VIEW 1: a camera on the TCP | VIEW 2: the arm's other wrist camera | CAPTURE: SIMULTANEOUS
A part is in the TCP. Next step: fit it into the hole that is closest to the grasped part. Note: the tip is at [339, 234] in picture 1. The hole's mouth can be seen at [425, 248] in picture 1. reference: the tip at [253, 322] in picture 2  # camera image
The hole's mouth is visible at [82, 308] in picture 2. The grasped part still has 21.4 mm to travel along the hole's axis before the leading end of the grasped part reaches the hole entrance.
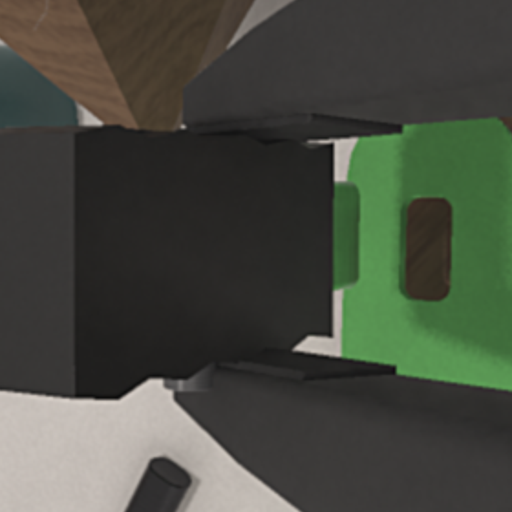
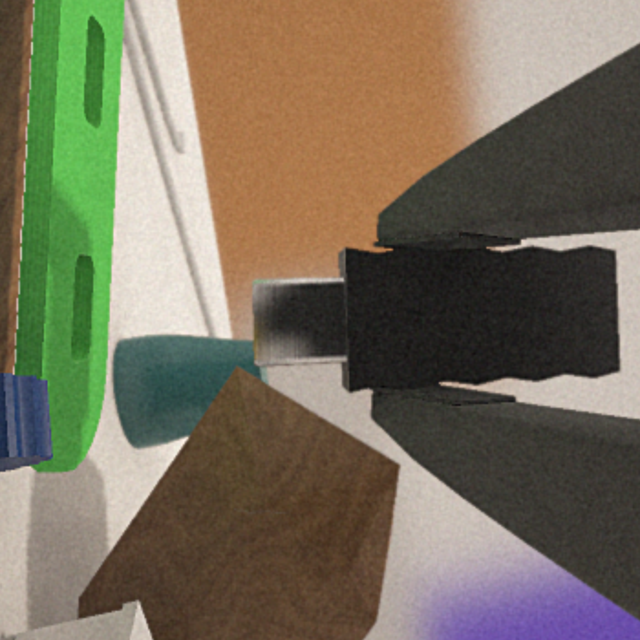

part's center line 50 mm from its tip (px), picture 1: [64, 259]
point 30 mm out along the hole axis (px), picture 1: [349, 245]
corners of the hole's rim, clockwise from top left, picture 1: [401, 195], [453, 196], [450, 302], [398, 299]
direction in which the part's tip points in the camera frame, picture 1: [0.45, -0.02, 0.89]
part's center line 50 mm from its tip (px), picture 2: [575, 311]
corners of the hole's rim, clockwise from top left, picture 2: [76, 252], [94, 257], [89, 360], [70, 363]
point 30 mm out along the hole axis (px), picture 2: [314, 315]
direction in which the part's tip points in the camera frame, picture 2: [-0.97, 0.02, -0.25]
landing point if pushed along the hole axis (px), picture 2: [93, 318]
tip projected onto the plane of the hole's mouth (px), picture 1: [393, 237]
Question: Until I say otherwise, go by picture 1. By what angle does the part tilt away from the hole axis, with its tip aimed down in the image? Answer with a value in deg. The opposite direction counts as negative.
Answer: -4
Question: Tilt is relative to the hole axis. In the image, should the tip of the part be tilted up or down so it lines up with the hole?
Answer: down
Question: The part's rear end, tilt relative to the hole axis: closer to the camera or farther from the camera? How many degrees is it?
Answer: farther, 5°
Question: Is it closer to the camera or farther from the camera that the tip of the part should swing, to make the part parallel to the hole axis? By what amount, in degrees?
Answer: farther, 5°
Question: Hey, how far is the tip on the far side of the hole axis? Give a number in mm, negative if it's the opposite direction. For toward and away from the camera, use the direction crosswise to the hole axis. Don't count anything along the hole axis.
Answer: 4.5
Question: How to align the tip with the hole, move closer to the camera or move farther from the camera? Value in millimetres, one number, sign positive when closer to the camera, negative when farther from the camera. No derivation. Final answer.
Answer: 4.5
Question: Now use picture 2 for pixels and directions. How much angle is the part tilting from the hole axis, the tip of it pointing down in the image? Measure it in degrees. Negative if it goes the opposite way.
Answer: 4
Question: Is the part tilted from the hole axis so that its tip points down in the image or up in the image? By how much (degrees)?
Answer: down, 4°
